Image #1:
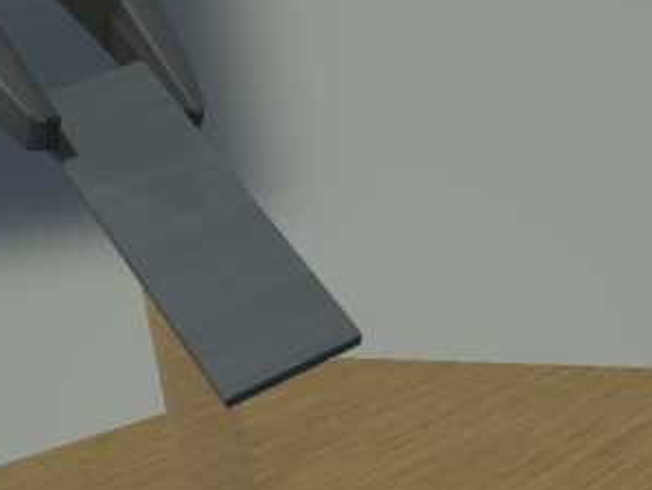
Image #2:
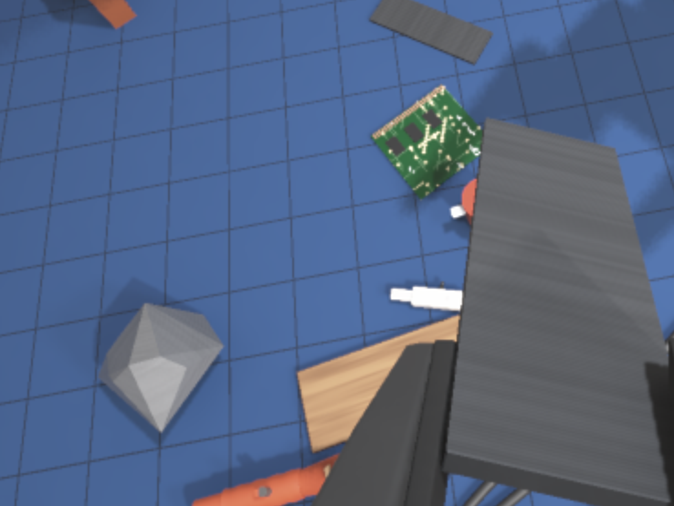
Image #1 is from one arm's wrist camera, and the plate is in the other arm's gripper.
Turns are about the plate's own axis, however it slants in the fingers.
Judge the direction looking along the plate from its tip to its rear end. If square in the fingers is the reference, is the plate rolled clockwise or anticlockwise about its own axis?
anticlockwise

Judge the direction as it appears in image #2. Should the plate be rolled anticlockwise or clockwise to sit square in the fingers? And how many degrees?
17° anticlockwise

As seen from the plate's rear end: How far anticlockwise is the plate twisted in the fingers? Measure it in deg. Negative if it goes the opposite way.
-17

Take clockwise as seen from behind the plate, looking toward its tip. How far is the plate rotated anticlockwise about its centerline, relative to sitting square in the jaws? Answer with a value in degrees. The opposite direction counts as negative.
-17
